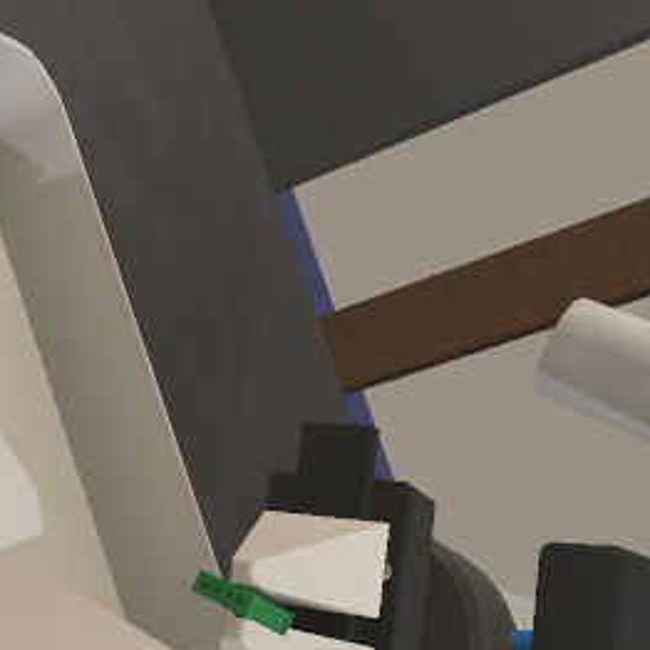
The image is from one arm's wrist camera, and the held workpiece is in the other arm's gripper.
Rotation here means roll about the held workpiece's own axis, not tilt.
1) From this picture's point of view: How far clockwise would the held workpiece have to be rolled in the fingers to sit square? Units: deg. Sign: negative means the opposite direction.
-15
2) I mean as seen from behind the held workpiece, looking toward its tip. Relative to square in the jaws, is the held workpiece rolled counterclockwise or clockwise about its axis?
Counterclockwise
